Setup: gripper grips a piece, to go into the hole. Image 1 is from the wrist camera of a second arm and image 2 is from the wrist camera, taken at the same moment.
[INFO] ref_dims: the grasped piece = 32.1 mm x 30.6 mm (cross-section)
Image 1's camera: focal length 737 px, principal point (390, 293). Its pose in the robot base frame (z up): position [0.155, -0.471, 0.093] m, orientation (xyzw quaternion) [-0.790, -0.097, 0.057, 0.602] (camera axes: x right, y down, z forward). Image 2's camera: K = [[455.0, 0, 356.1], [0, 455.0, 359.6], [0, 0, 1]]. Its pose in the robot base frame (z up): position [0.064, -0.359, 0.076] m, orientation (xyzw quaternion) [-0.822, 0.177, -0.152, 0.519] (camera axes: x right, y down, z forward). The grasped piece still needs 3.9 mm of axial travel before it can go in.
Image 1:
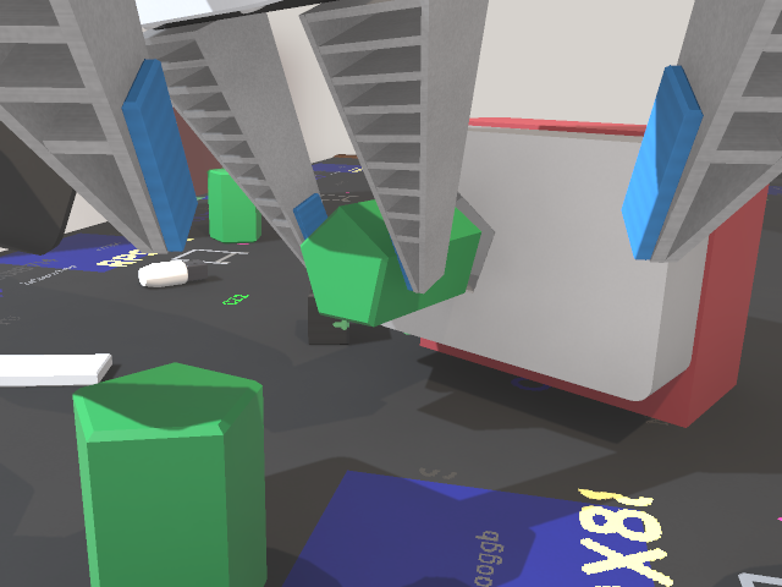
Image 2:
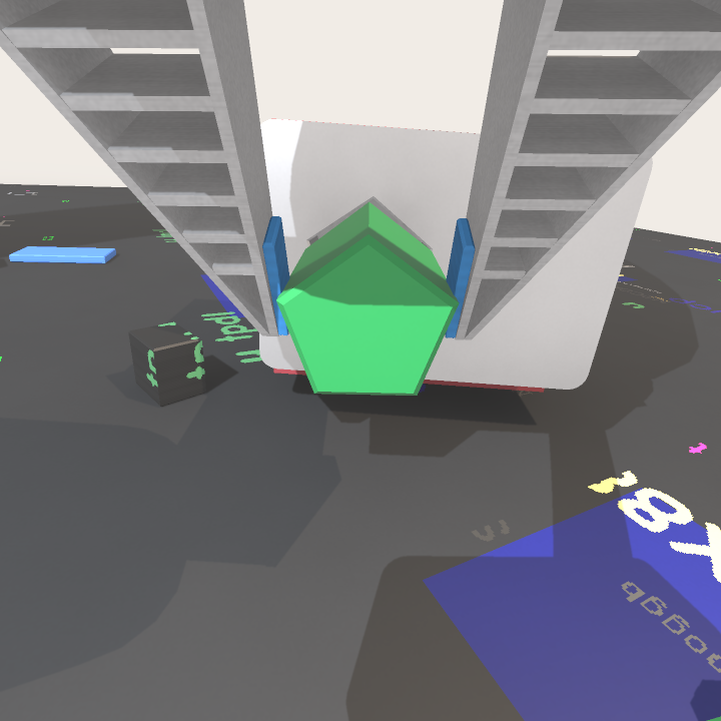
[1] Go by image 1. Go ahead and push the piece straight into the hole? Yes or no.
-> No. Twist the piece 3.3° clockwise, as seen from its rear end. Then guide it straight in.
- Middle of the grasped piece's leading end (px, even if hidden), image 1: (439, 243)
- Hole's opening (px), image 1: (447, 241)
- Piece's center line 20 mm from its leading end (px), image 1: (396, 255)
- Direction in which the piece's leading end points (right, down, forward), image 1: [0.66, -0.22, 0.72]
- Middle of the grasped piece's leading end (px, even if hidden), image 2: (367, 268)
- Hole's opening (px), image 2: (368, 265)
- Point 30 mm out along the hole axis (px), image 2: (367, 297)
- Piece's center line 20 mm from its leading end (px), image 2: (367, 292)
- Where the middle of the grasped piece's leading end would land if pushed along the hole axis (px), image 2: (368, 265)
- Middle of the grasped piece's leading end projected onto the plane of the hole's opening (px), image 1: (447, 242)
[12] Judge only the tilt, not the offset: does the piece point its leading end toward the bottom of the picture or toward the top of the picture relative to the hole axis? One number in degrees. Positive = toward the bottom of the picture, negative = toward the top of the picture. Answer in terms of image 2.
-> -1.9
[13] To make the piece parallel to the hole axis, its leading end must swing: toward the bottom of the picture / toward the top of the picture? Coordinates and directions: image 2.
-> Down
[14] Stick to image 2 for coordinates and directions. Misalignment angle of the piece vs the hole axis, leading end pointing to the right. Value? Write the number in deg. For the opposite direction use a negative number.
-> 0.0
